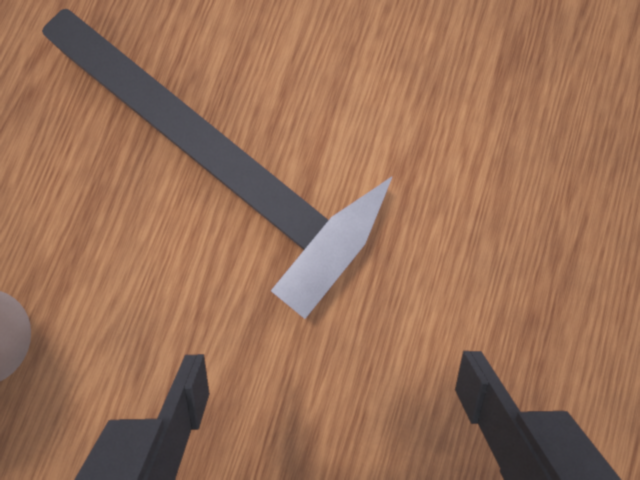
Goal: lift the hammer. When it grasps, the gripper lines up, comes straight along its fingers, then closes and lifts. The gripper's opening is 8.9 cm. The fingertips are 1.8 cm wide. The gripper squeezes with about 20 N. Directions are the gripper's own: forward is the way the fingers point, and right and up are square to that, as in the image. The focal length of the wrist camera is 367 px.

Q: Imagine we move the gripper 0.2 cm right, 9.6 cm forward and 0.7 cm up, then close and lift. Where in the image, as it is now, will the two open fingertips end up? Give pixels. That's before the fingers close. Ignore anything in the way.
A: (249, 242) and (401, 242)

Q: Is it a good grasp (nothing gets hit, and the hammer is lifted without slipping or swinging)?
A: No.
